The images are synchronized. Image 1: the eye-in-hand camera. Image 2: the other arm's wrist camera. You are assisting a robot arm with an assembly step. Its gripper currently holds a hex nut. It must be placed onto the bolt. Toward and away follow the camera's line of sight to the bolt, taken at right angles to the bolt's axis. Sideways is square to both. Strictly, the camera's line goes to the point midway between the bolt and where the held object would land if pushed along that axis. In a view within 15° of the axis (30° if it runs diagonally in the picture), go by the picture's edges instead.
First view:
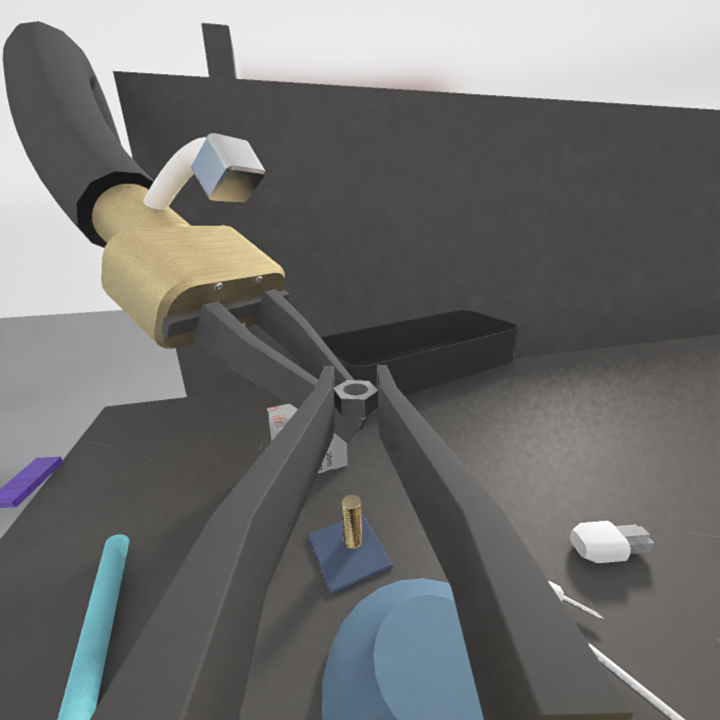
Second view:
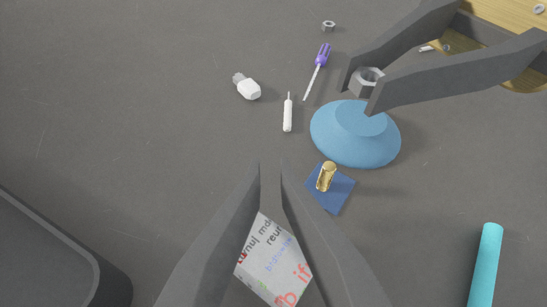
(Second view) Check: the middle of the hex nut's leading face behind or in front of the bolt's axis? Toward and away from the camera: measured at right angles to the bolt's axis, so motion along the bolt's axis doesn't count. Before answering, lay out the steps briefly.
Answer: The second view: bottom at (364, 89), bolt at (329, 166)
The first view: bottom at (355, 407), bolt at (351, 501)
Let g be the gap along the axis, d the offset away from the second view's camera, and s the offset to the right in the second view
s ≈ 2.9 mm
In the second view it looks 44.9 mm out along the axis: 0.61 g + 0.79 d - 0.01 s = 44.9
In the first view it looks 36.3 mm out along the axis: 0.71 g - 0.6 d - 0.37 s = 36.3
Solving: g = 60.9 mm, d = 9.8 mm
=> behind
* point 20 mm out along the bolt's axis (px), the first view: (350, 469)
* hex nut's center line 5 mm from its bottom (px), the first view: (355, 396)
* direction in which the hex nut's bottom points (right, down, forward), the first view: [0.01, 0.92, 0.39]
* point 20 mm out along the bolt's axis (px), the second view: (336, 148)
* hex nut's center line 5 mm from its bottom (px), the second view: (367, 81)
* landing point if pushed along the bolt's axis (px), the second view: (337, 157)
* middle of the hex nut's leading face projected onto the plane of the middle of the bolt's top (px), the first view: (357, 516)
